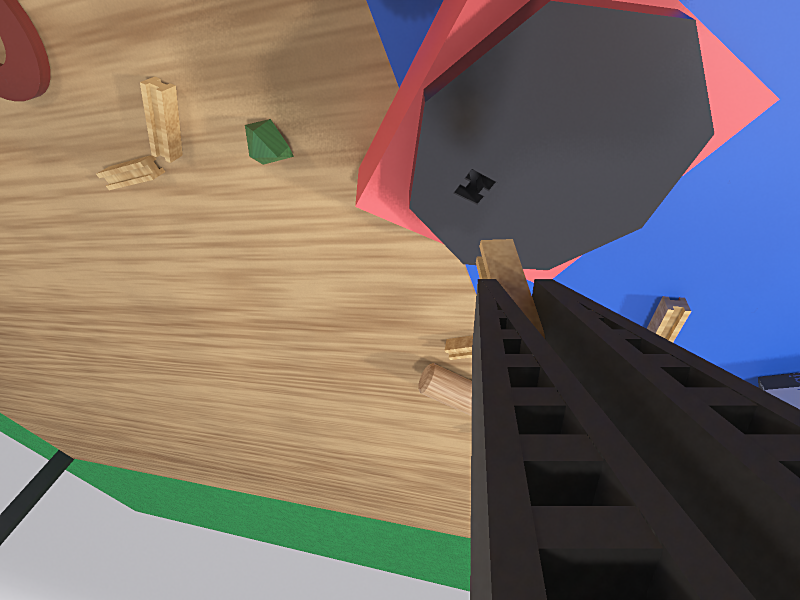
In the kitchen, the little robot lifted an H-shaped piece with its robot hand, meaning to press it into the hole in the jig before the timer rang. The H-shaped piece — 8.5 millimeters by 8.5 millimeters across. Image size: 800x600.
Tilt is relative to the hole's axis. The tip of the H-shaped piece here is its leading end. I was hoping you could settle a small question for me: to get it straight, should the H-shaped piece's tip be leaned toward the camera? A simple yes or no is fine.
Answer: No
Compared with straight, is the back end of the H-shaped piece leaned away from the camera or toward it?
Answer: Away from the camera
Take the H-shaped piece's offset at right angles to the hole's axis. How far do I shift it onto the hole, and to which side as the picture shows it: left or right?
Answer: 1.3 mm to the left
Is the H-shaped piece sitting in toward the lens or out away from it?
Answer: in
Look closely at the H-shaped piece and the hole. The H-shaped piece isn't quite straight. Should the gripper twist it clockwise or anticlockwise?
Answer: clockwise
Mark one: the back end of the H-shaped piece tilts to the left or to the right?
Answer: right
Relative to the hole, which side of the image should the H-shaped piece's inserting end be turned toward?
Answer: Right
